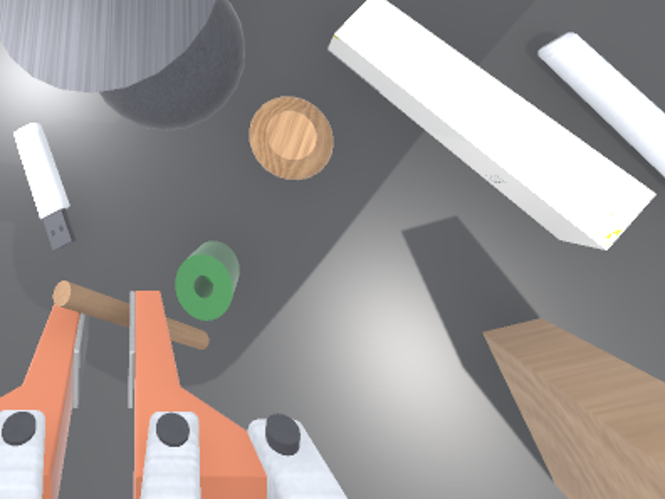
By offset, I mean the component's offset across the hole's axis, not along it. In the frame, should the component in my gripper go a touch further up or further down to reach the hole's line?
up

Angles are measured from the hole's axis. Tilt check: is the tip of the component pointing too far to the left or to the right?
right

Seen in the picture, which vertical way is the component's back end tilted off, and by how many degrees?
Up, 19.8°

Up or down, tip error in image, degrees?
Down 19.8°
